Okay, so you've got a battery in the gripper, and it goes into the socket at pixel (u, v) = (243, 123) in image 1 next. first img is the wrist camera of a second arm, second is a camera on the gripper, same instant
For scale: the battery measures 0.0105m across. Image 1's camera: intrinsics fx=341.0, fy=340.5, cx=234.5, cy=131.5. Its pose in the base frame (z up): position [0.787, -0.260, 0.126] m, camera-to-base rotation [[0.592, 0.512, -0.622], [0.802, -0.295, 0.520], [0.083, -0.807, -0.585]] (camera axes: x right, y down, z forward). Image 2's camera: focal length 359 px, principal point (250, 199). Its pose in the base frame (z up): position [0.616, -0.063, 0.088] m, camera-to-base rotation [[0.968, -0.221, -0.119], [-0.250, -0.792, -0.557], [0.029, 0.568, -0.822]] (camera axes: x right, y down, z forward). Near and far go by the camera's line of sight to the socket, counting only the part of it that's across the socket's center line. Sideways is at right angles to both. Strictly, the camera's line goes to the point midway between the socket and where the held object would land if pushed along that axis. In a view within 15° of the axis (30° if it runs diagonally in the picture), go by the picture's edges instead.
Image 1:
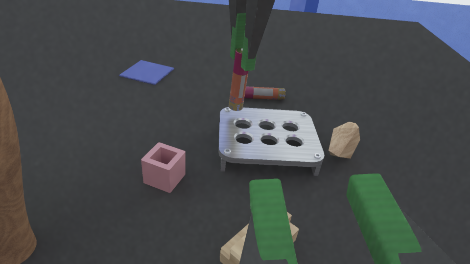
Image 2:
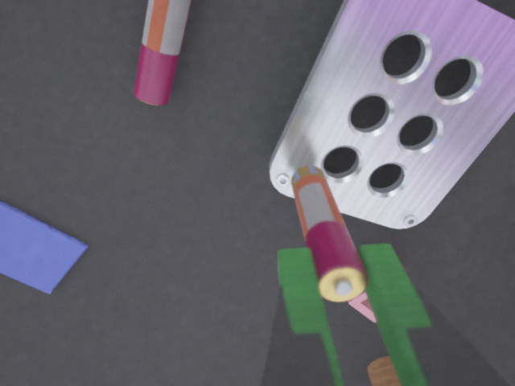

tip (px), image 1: (235, 107)
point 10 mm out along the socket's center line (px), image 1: (244, 111)
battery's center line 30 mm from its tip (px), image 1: (240, 70)
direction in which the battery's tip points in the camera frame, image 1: [-0.12, 0.81, 0.57]
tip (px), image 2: (307, 179)
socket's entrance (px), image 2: (342, 164)
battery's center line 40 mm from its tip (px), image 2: (337, 271)
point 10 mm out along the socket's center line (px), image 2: (350, 181)
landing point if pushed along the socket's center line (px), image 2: (304, 169)
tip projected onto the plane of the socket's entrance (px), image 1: (234, 114)
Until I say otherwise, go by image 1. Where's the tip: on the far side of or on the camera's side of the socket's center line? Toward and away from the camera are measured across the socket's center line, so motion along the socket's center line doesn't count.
far side
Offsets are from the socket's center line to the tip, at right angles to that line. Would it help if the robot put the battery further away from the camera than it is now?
No
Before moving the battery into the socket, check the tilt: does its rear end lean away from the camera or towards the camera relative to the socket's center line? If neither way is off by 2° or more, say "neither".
neither
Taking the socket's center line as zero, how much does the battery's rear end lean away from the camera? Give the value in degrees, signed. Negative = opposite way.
1
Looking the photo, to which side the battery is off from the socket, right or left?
Left
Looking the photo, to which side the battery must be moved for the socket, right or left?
Right
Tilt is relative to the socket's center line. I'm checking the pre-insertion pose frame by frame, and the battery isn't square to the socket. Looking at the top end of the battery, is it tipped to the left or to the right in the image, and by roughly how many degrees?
To the right, about 2°
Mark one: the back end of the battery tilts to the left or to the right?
right
